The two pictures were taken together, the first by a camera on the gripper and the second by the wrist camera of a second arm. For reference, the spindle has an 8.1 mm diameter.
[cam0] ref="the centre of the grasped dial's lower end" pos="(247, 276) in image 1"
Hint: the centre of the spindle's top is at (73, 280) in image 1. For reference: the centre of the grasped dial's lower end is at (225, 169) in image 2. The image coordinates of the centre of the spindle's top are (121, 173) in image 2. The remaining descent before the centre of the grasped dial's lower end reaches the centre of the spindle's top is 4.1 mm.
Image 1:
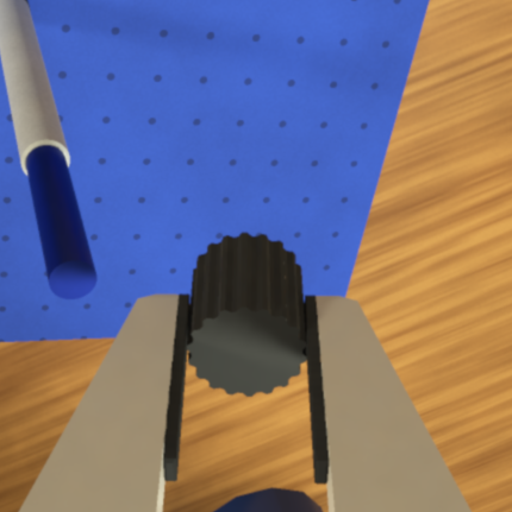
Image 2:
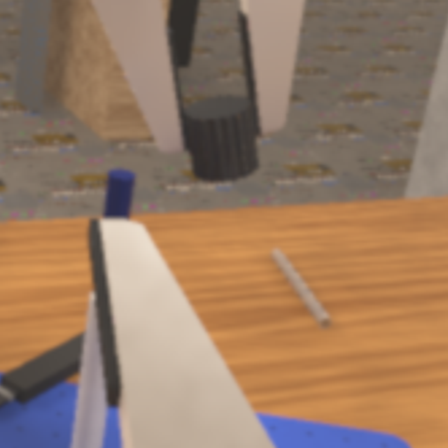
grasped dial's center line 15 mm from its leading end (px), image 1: (246, 335)
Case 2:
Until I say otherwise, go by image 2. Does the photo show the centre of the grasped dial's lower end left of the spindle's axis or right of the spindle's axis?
right
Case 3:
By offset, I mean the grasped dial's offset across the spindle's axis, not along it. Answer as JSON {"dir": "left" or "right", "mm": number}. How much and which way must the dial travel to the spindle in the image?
{"dir": "left", "mm": 28.7}
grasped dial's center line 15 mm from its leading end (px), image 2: (218, 121)
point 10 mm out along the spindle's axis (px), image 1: (81, 317)
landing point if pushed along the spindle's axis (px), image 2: (223, 182)
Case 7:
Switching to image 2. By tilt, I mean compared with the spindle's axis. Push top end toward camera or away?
away
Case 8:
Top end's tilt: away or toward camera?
toward
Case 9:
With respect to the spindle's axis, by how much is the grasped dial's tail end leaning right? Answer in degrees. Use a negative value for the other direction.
-16
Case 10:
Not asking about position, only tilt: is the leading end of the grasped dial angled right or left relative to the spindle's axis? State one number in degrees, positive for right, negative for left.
16
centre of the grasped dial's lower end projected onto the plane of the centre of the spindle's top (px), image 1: (240, 262)
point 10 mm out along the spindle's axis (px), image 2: (126, 141)
